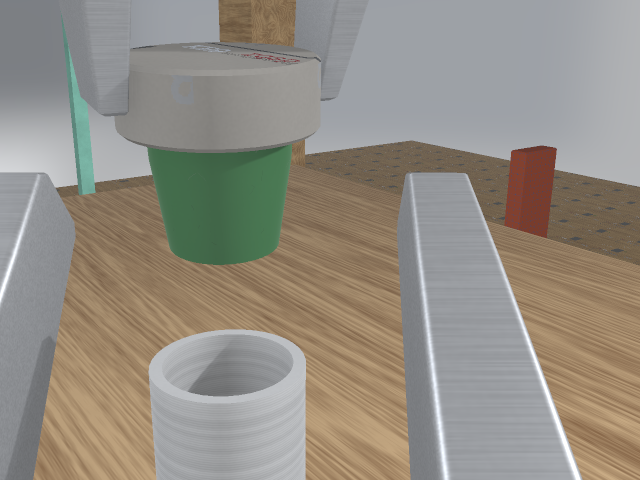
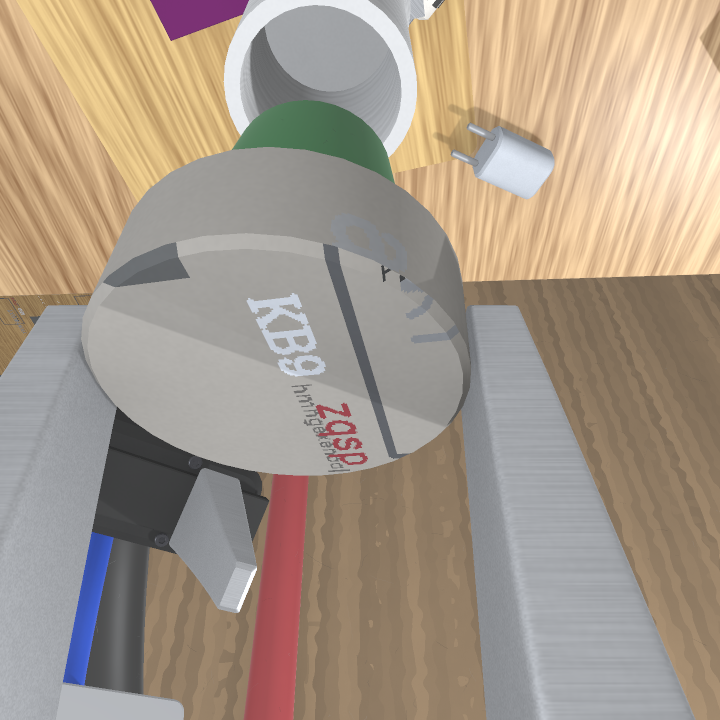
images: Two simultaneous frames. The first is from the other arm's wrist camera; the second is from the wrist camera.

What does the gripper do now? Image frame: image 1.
Swing the held part's rear end 5 degrees away from the camera, pivoting on its leading end. Then slide it straight in.
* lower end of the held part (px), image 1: [224, 242]
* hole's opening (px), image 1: [228, 362]
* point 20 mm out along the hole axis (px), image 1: [225, 291]
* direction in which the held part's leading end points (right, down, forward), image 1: [-0.01, 0.92, 0.38]
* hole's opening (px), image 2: [321, 96]
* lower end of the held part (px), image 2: [313, 176]
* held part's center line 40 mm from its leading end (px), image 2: [284, 355]
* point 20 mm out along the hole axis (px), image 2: [316, 141]
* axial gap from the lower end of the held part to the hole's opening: 33 mm
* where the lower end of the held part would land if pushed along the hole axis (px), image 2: [321, 95]
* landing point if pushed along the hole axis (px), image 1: [228, 362]
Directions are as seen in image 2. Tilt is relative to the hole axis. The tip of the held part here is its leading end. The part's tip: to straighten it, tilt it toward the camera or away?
Away, by 4°.
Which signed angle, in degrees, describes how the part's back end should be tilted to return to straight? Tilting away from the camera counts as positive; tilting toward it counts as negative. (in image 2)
-4°
